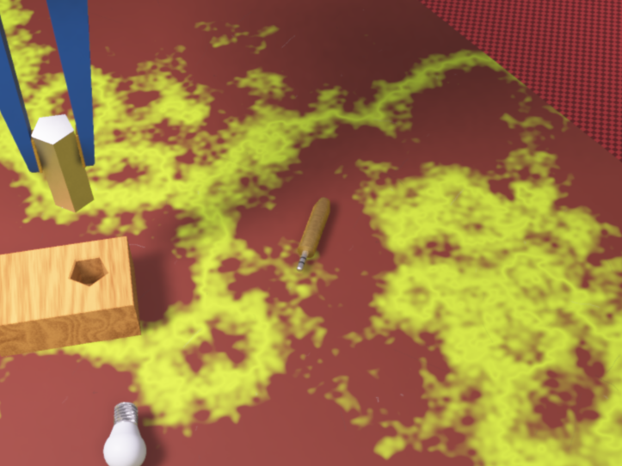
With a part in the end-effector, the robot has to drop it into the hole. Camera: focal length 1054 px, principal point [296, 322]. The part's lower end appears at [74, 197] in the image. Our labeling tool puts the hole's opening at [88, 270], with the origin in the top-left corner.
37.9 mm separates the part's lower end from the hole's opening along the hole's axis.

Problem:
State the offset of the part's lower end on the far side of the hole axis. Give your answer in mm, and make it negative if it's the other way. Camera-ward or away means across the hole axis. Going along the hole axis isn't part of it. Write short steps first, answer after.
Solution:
Tip at [74, 197], hole at [88, 270]
Gap along the axis ≈ 37.9 mm
Pushed straight in, it lands at [88, 246]
Its miss has a component of 22.8 px to the far side
Scale that way ≈ 1.36 px/mm
Offset = 22.8 / 1.36 = 16.8 mm
So: 16.8
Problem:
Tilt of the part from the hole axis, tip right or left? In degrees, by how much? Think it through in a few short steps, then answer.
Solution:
Tip at [74, 197]
30 mm back along its center line: [61, 156]
If it were straight, that would be at [62, 155]
The difference has a component of 1.5 px left
At about 2.05 px/mm, that's 1.5 / 2.05 = 0.7 mm
Its rear end leans asin(0.7 / 30) = 1° that way, so its tip points right
So: 1° right
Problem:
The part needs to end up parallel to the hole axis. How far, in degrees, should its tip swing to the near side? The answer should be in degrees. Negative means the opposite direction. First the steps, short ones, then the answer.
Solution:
If it were straight, the part would be seen about 46° from end-on
It's seen about 45° from end-on
Its rear end leans 46 - 45 = 1° to the near side, so its tip points to the far side
So: 1
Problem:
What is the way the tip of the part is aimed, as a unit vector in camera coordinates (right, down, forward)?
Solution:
[0.05, 0.58, 0.81]
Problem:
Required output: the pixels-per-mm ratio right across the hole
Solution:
1.9
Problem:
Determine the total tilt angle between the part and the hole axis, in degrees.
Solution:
2
